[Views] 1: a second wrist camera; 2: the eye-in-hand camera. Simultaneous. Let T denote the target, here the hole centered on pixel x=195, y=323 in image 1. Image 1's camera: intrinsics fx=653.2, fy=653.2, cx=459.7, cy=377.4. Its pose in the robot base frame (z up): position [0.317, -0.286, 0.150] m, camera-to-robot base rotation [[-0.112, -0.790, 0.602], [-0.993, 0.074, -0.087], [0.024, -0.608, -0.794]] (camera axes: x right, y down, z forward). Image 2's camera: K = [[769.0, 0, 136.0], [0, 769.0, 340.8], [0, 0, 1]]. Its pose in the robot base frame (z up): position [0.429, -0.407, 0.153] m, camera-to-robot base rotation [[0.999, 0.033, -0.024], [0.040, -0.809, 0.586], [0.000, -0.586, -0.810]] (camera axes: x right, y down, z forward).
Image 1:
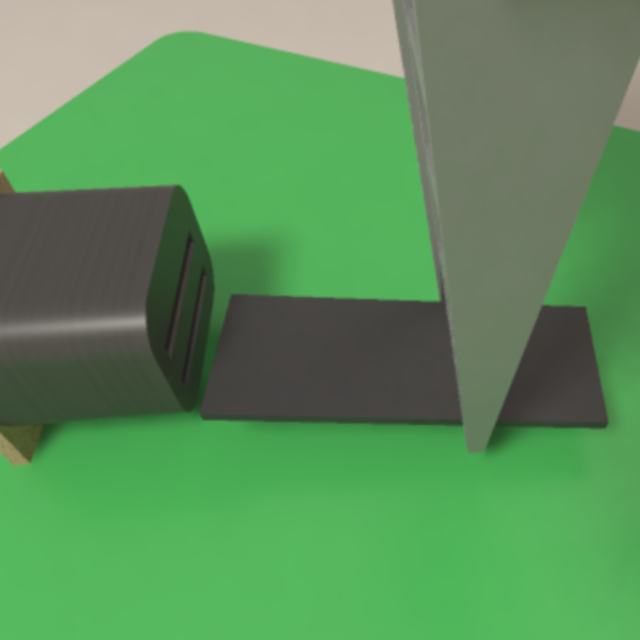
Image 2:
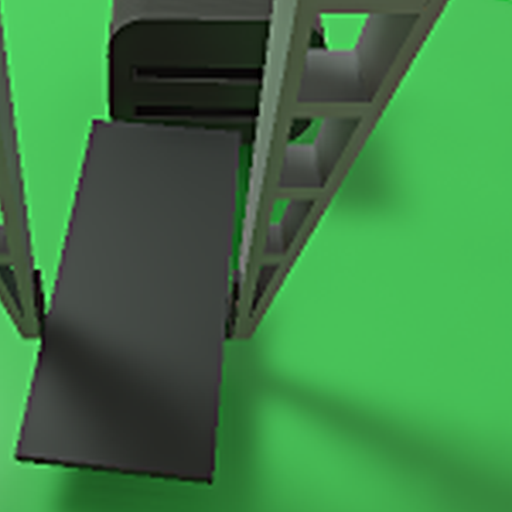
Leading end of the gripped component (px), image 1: (217, 352)
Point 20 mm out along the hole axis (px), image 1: (271, 318)
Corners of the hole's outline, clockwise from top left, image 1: (202, 266), (206, 275), (186, 386), (182, 378)
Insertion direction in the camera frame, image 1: [-0.99, 0.07, -0.09]
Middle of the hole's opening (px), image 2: (207, 113)
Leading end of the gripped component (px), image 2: (166, 129)
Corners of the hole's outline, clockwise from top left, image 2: (133, 107), (281, 110), (280, 120), (133, 116)
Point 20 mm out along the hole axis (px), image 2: (208, 163)
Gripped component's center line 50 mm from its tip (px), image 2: (143, 275)
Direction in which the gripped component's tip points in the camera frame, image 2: [0.13, -0.83, 0.54]
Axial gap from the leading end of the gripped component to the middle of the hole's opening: 6.9 mm
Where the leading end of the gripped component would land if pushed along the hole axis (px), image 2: (166, 112)
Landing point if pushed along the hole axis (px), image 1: (189, 354)

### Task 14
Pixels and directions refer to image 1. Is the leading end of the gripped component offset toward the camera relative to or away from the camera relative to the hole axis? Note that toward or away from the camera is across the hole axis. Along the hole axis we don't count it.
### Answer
Toward

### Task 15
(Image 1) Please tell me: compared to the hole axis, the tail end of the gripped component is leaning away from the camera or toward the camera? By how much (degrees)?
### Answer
Toward, 1 degree

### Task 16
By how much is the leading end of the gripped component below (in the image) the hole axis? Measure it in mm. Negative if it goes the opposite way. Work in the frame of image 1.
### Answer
8.2

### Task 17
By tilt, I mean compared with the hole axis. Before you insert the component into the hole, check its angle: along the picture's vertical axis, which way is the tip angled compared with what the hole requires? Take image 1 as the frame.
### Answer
Up

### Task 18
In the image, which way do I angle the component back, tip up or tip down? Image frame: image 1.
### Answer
Tip down

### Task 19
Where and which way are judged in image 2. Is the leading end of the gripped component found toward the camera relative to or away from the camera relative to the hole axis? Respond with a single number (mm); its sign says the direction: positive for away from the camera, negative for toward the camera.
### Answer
-0.6

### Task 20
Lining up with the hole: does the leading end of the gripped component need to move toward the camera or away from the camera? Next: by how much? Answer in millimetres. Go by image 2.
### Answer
Away, 0.6 mm
